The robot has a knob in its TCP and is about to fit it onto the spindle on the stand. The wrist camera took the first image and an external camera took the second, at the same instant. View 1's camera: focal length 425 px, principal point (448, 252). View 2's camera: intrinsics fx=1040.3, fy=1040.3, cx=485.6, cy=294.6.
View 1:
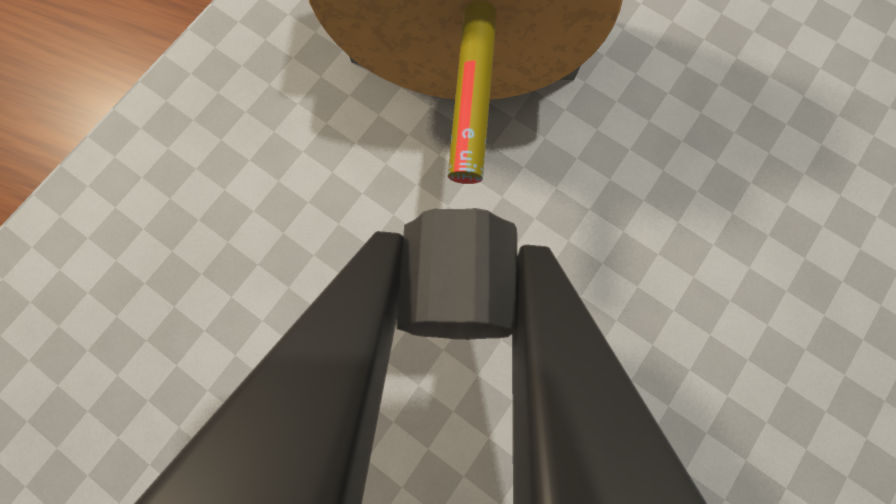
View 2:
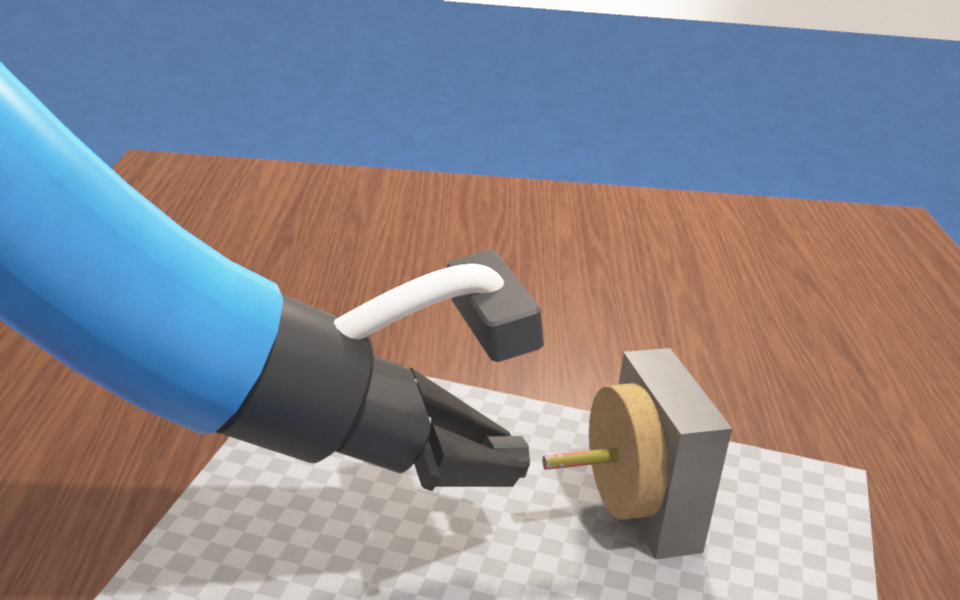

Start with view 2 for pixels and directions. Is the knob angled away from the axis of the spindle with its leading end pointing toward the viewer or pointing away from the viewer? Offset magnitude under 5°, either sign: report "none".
Away
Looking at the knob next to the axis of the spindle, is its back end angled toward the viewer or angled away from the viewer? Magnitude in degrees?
7.5° toward
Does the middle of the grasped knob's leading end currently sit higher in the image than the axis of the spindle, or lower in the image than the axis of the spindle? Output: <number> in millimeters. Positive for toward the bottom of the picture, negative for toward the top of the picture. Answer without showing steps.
-4.3
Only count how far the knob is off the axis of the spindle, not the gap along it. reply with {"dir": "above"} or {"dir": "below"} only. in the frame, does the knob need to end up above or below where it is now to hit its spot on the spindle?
{"dir": "below"}
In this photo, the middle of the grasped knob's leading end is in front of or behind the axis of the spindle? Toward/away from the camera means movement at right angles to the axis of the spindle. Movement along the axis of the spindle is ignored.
In front
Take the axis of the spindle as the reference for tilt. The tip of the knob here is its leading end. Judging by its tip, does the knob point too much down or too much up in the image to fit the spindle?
down
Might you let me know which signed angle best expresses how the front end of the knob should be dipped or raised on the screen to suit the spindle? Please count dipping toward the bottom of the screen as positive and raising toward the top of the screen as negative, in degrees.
-3.8°
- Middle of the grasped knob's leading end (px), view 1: (460, 230)
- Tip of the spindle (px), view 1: (465, 177)
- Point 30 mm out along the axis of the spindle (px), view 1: (452, 315)
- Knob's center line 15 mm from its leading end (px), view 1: (458, 304)
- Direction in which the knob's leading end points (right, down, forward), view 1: [0.04, -0.94, 0.33]
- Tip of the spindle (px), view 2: (544, 462)
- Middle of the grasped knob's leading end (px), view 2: (521, 457)
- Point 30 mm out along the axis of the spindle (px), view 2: (491, 468)
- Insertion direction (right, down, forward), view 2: [0.96, -0.06, 0.26]
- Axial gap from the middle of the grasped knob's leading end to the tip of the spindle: 13.3 mm
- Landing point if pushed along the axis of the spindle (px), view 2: (545, 454)
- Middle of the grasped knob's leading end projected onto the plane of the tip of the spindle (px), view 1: (466, 167)
